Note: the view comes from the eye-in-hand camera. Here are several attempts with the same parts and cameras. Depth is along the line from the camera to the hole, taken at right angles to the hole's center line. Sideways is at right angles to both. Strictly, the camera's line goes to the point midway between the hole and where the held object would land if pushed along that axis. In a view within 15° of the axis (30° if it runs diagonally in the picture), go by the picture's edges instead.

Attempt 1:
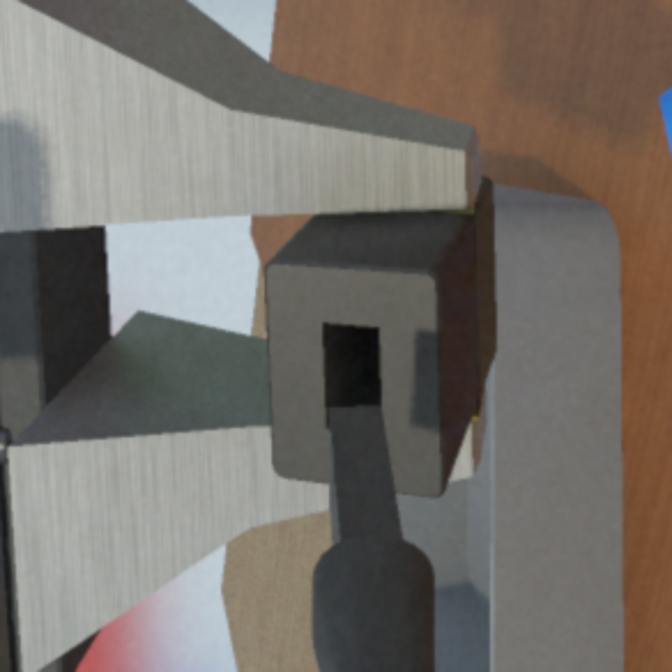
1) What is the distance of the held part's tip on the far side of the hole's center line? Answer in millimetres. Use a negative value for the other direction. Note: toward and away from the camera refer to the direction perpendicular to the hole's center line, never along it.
-2.0

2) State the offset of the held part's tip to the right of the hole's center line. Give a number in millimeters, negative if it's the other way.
3.5
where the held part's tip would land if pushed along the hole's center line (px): (393, 382)

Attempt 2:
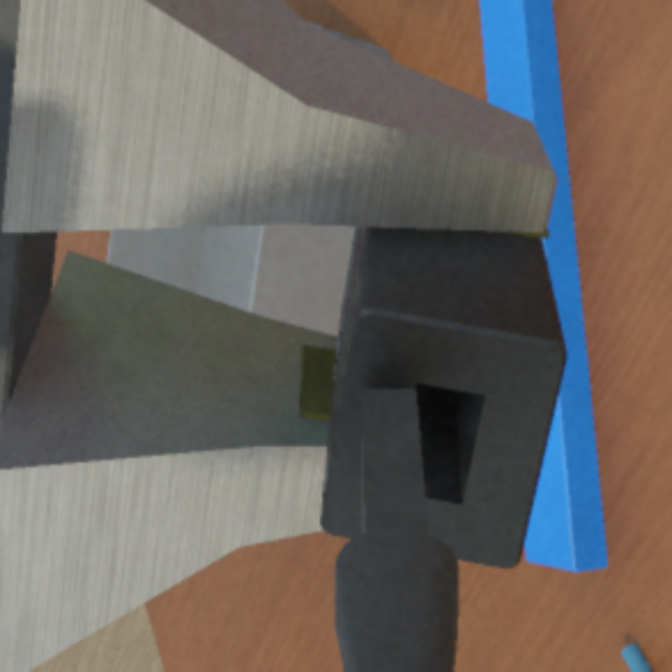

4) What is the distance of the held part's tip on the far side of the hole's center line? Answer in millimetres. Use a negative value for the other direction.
-0.8

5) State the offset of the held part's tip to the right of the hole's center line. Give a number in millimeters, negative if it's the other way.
-4.3
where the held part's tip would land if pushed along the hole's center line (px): (388, 433)

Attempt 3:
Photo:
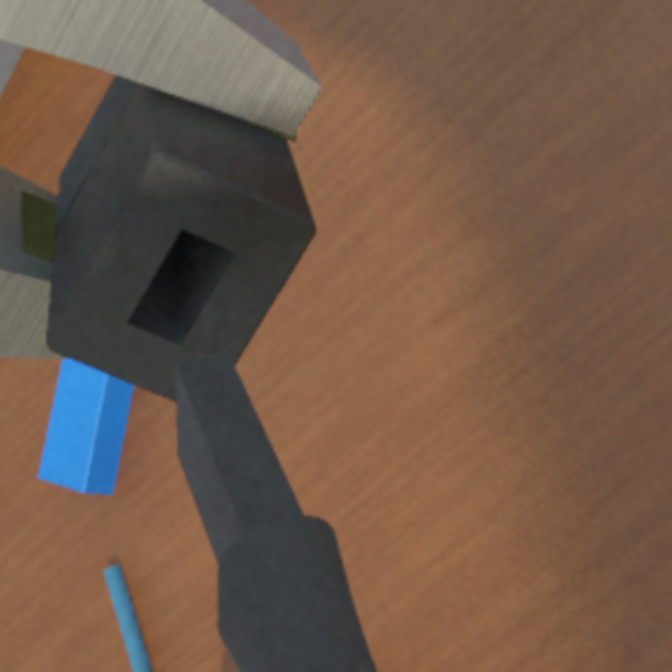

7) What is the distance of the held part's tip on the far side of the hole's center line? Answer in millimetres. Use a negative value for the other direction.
1.4

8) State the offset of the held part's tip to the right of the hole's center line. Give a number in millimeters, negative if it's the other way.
0.6
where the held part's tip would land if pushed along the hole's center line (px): (189, 300)

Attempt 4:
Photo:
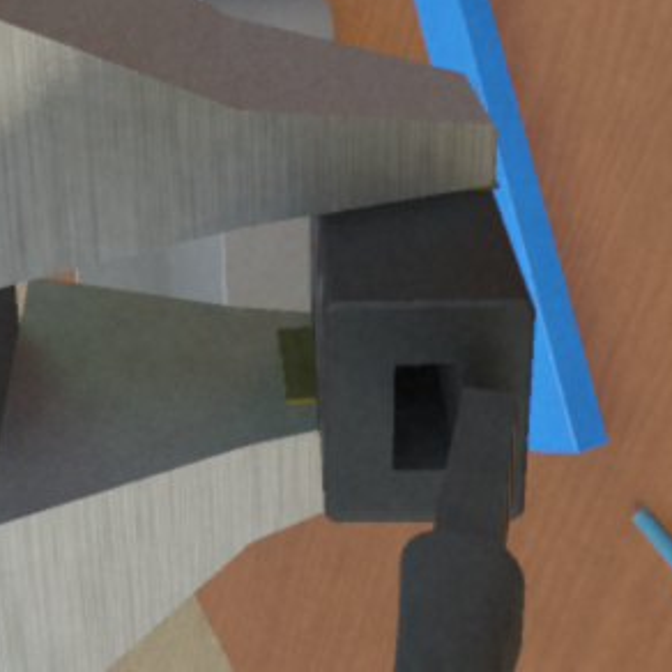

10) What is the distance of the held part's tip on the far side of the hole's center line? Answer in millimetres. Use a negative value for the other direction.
1.2

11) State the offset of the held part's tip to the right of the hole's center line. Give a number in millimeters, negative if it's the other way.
4.7
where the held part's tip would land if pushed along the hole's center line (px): (484, 419)
